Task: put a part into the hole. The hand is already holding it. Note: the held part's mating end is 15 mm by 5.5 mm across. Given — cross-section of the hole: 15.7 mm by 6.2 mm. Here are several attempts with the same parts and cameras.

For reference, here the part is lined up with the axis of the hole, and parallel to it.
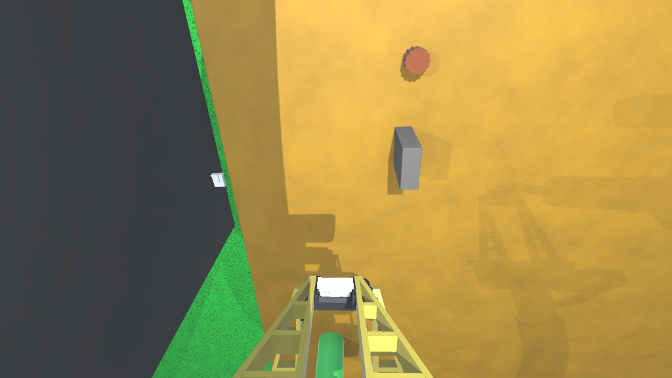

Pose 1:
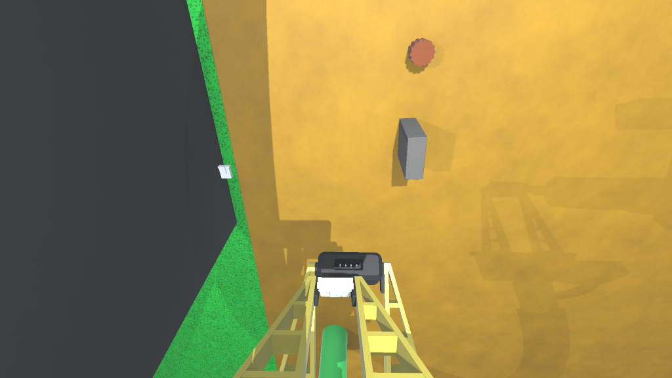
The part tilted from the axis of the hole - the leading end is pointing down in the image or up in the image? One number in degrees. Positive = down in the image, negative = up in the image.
0
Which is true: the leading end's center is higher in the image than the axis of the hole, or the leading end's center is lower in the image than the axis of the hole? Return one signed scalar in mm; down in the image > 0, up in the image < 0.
13.9
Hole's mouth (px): (348, 264)
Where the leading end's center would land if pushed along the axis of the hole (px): (335, 291)
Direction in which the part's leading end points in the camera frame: [0.00, 0.47, 0.88]

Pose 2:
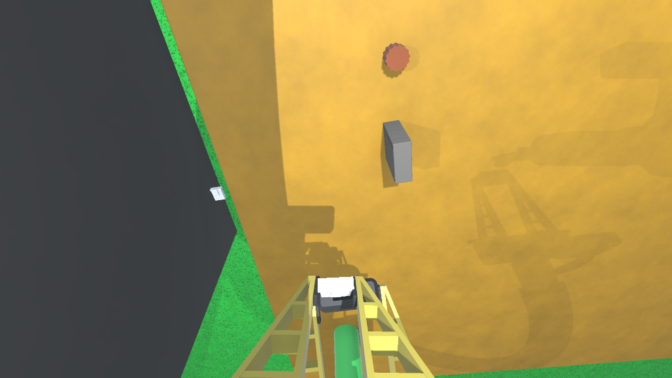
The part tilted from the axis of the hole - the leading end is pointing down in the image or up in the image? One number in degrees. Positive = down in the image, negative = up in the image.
2
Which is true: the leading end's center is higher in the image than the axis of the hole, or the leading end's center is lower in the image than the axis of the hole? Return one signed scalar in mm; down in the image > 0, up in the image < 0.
0.4
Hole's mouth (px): (346, 293)
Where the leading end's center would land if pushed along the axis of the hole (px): (336, 294)
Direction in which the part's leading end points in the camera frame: [0.00, 0.47, 0.88]
